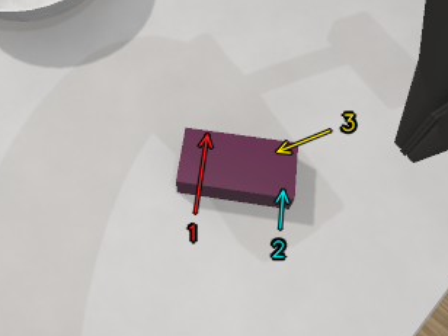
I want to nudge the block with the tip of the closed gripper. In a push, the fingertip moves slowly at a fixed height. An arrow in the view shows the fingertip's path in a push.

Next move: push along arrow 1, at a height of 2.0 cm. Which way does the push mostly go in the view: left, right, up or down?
up

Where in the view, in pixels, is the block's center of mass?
(236, 168)

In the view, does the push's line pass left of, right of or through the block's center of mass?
Left of it

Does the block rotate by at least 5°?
Yes
